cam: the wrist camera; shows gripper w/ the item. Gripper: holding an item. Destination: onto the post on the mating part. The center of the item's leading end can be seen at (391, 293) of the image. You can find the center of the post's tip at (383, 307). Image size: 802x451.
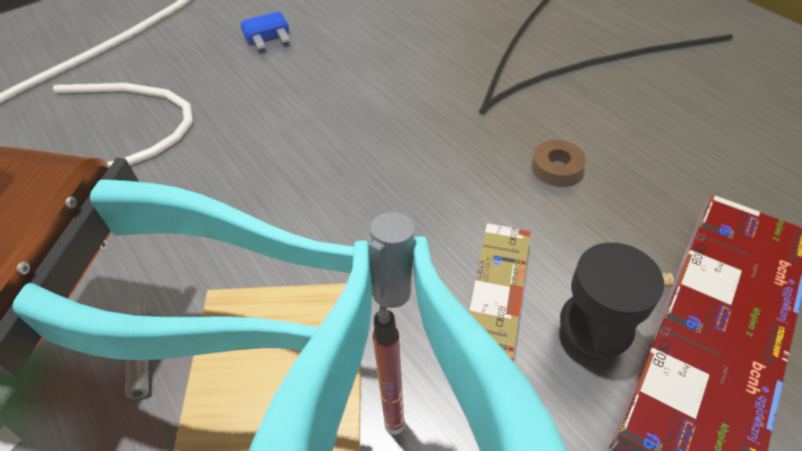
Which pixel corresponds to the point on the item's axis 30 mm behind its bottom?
(392, 228)

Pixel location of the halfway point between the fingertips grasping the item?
(391, 257)

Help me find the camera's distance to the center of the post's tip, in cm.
19.8 cm

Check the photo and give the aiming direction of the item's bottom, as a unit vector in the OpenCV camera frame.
[-0.02, 0.73, 0.68]

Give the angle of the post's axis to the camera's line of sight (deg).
31 deg

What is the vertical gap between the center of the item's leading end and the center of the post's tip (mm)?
9.1 mm

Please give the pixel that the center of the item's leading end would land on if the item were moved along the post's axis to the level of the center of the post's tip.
(392, 307)

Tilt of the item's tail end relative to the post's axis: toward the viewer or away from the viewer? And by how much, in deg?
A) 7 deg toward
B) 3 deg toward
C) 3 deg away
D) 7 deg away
D

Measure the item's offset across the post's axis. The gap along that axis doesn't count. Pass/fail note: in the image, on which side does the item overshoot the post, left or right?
Right

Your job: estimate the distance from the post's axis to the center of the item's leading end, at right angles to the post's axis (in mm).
3.2 mm
